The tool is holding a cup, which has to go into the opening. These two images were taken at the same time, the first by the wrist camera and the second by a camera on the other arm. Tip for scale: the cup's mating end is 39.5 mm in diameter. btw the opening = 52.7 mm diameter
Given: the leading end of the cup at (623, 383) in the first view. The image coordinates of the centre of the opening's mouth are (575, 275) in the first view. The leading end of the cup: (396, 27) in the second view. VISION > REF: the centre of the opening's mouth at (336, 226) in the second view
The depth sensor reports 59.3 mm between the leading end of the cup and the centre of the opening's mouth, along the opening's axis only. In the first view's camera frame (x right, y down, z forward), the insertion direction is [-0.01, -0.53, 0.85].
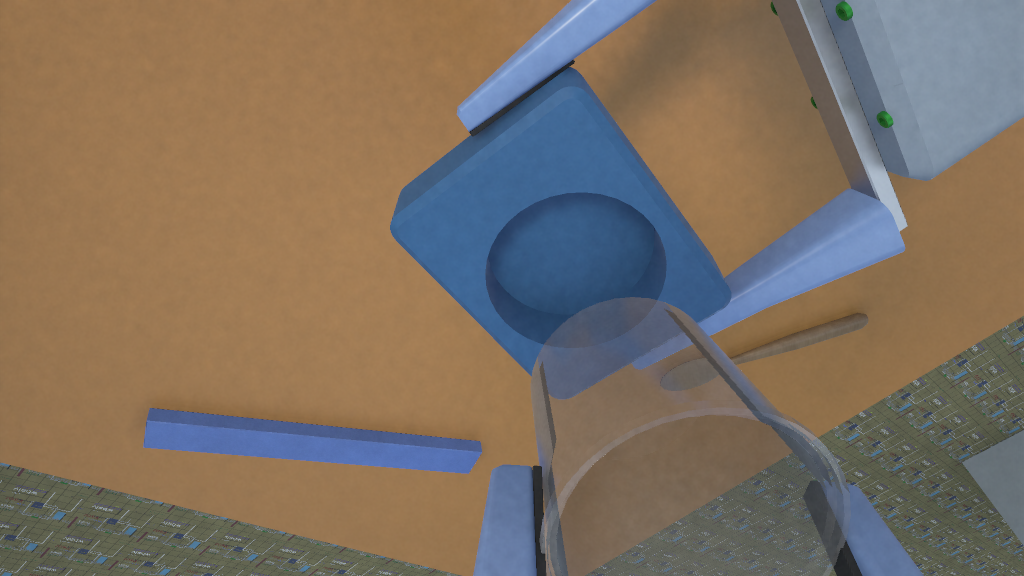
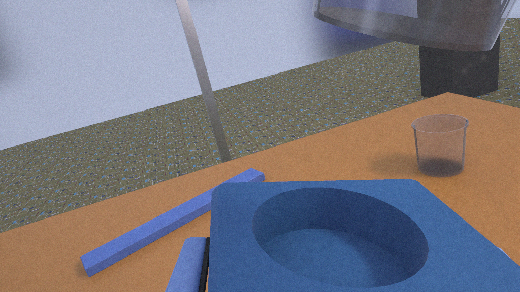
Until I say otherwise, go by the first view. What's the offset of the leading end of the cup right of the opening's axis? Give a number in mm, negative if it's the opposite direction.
6.2
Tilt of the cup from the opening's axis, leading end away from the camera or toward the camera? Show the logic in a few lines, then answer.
Leading end at (623, 383)
30 mm back along its center line: (665, 472)
If it were straight, that would be at (649, 495)
The difference has a component of 17.3 px toward the camera
At about 3.99 px/mm, that's 17.3 / 3.99 = 4.3 mm
Its tail end leans asin(4.3 / 30) = 8° that way, so its leading end points away from the camera
=> away
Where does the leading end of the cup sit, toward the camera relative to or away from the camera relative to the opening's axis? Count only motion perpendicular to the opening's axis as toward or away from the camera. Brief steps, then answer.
The first view: leading end at (623, 383), opening at (575, 275)
The second view: leading end at (396, 27), opening at (336, 226)
Let g be the gap along the axis, d the offset away from the first view's camera, and s the offset to the right in the first view
s ≈ 6.2 mm
In the first view it looks 24.1 mm out along the axis: 0.52 g + 0.85 d - 0.03 s = 24.1
In the second view it looks 46.7 mm out along the axis: 0.85 g + 0.03 d - 0.53 s = 46.7
Solving: g = 59.1 mm, d = -7.6 mm
=> toward
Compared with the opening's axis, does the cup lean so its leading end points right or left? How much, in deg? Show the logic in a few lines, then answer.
Leading end at (623, 383)
30 mm back along its center line: (665, 472)
If it were straight, that would be at (649, 495)
The difference has a component of 19.4 px right
At about 5.88 px/mm, that's 19.4 / 5.88 = 3.3 mm
Its tail end leans asin(3.3 / 30) = 6° that way, so its leading end points left
=> left, 6 deg
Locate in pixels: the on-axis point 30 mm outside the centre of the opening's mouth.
(586, 336)
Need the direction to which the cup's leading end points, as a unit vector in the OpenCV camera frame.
[-0.09, -0.38, 0.92]
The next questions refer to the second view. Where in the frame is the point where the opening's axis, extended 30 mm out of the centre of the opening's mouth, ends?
(348, 135)
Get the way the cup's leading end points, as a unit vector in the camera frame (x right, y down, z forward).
[-0.13, 0.87, 0.48]
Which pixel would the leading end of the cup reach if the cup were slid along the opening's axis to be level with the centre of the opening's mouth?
(361, 243)
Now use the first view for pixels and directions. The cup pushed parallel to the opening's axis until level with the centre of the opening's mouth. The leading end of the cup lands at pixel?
(592, 247)
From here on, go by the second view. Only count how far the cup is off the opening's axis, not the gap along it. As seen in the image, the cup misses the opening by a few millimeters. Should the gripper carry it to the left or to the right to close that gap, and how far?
To the left, 7.9 mm
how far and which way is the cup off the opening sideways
7.9 mm right
